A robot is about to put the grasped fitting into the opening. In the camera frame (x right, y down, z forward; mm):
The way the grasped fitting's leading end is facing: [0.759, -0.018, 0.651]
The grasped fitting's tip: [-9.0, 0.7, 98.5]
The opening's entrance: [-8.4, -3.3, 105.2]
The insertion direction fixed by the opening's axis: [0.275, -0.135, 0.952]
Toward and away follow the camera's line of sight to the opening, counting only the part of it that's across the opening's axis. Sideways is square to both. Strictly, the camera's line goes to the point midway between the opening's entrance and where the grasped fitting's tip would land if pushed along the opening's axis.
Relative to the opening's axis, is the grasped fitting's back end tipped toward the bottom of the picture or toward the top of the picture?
up
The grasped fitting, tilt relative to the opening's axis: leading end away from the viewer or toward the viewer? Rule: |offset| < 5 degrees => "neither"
toward
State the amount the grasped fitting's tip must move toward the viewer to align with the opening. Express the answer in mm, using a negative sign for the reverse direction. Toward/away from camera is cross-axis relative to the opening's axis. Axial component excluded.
-0.3
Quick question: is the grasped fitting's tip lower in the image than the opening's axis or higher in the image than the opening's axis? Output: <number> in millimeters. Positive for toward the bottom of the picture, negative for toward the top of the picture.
3.3
